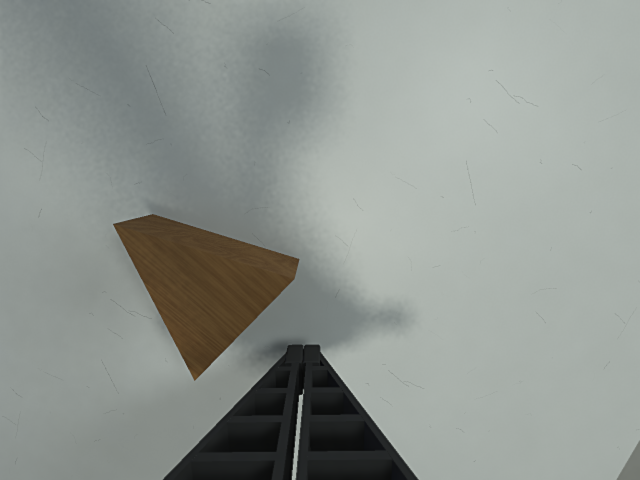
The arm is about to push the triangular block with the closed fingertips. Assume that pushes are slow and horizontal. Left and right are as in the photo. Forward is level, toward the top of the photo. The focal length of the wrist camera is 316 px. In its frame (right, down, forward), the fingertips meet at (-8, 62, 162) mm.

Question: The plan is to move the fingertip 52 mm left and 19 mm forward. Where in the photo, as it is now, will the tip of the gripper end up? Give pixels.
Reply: (199, 325)

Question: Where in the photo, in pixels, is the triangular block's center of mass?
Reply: (213, 284)

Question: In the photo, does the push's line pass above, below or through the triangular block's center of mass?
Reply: Below it

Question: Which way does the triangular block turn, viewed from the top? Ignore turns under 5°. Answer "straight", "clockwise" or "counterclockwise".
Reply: clockwise
